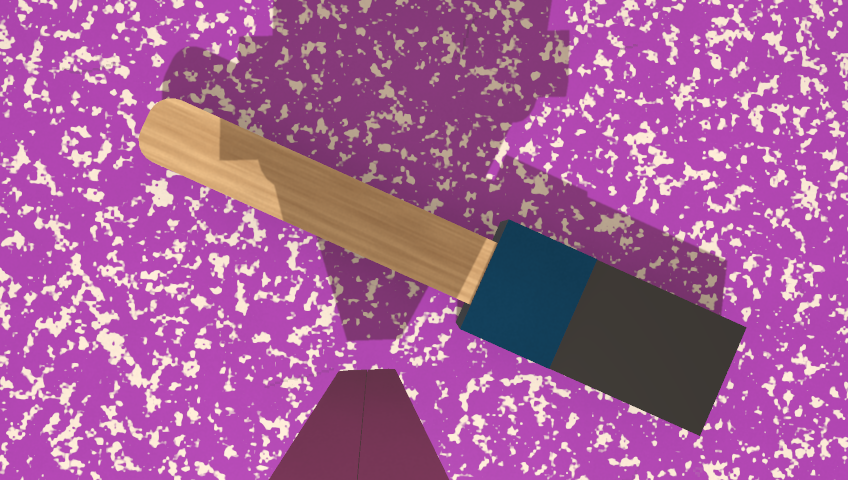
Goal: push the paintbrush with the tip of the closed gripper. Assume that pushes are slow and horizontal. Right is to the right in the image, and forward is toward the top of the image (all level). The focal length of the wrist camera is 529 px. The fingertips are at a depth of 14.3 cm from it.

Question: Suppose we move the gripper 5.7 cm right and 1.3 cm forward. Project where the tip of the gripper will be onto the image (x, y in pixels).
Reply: (576, 327)

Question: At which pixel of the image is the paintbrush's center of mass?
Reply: (470, 268)

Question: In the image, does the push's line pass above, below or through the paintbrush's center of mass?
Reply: Below it

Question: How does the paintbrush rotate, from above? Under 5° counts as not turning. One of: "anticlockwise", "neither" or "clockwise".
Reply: anticlockwise

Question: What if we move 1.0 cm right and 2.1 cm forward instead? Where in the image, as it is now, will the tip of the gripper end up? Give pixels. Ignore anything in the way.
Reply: (406, 299)

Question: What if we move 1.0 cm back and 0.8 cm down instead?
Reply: (369, 405)
